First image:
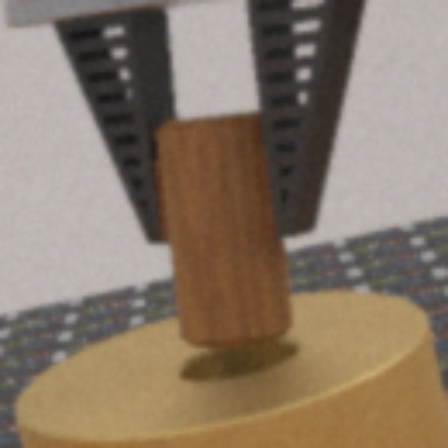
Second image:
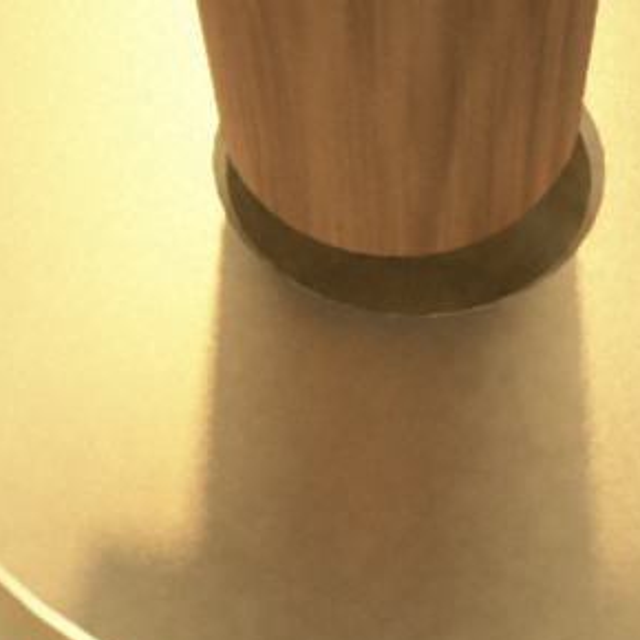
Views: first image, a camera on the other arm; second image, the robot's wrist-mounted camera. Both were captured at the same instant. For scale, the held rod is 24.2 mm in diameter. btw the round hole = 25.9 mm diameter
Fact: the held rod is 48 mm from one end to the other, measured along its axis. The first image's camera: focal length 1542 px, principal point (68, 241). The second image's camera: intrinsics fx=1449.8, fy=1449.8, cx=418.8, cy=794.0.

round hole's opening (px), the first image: (237, 358)
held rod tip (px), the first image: (237, 339)
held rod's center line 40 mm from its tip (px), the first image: (217, 152)
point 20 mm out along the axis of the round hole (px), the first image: (216, 269)
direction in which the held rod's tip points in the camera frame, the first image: [0.12, 0.99, 0.09]
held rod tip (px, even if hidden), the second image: (400, 115)
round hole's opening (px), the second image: (410, 158)
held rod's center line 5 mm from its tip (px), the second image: (399, 61)
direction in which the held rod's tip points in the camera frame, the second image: [0.00, 0.23, 0.97]
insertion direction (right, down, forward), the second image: [-0.05, 0.37, 0.93]
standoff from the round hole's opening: 4.1 mm
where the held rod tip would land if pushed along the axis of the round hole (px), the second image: (398, 162)
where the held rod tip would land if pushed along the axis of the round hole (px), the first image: (241, 357)
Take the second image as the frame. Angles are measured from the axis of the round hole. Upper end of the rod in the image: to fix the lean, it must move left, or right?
right
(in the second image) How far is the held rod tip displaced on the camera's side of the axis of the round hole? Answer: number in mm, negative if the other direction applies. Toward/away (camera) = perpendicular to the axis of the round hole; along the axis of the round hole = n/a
0.4
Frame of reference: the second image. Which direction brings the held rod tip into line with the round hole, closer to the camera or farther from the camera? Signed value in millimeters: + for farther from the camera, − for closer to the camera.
0.4
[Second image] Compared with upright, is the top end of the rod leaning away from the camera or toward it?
toward
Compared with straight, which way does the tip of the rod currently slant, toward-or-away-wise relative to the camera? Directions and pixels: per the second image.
Away from the camera
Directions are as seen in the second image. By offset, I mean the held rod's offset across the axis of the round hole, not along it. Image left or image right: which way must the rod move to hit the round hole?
Image right
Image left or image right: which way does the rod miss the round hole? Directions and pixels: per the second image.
Image left
